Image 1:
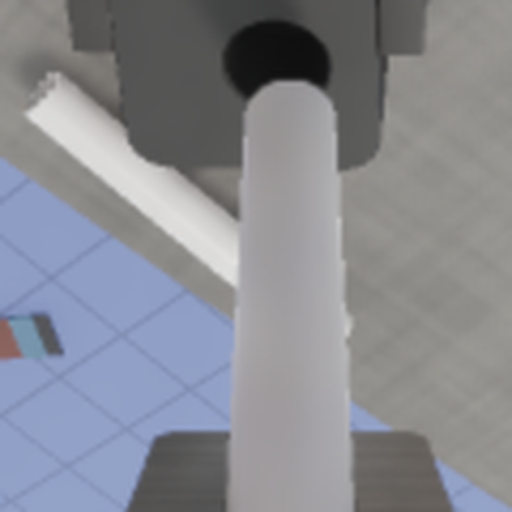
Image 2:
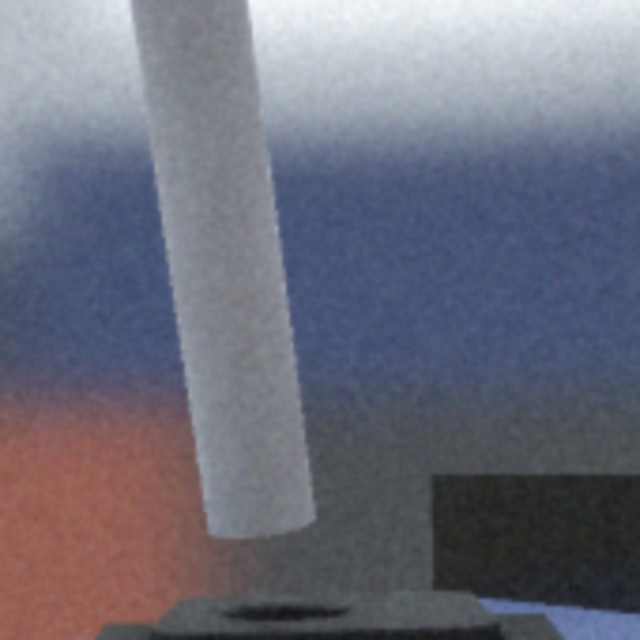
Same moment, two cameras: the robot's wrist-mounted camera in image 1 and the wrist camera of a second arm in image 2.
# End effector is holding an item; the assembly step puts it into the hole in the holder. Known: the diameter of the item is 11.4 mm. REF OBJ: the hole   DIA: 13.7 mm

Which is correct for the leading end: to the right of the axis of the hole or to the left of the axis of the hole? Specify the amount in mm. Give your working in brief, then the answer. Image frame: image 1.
Leading end at x=290, y=120, hole at x=276, y=66
Gap along the axis ≈ 9.2 mm
Pushed straight in, it lands at x=296, y=79
Its miss has a component of 21.5 px right
Scale that way ≈ 7.7 px/mm
Offset = 21.5 / 7.7 = 2.8 mm
Final answer: right, 2.8 mm
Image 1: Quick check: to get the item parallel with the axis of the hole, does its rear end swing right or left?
left
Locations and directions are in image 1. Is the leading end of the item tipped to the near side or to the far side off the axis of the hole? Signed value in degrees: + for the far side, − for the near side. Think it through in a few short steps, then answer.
If it were straight, the item would be seen about 37° from end-on
It's seen about 26° from end-on
Its rear end leans 37 - 26 = 11° to the near side, so its leading end points to the far side
Final answer: 11
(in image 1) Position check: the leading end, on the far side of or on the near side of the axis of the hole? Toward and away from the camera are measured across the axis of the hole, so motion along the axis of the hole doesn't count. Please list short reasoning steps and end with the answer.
Image 1: leading end at x=290, y=120, hole at x=276, y=66
Image 2: leading end at x=262, y=524, hole at x=287, y=611
Let g be the gap along the axis, d the offset away from image 1's camera, and s the offset to the right in image 1
s ≈ 2.8 mm
In image 1 it looks 6.4 mm out along the axis: 0.58 g + 0.82 d - 0.01 s = 6.4
In image 2 it looks 9.4 mm out along the axis: 0.99 g + 0.12 d + 0.03 s = 9.4
Solving: g = 9.3 mm, d = 1.3 mm
Final answer: far side
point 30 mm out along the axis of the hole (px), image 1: x=251, y=213
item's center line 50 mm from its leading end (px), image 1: x=290, y=336
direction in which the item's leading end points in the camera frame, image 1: [0.00, -0.39, 0.92]
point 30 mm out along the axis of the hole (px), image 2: x=280, y=324
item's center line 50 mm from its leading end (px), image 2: x=192, y=26
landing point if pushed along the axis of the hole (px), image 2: x=264, y=610
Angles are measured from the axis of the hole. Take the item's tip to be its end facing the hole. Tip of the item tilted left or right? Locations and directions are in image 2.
Right
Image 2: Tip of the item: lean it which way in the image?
Left
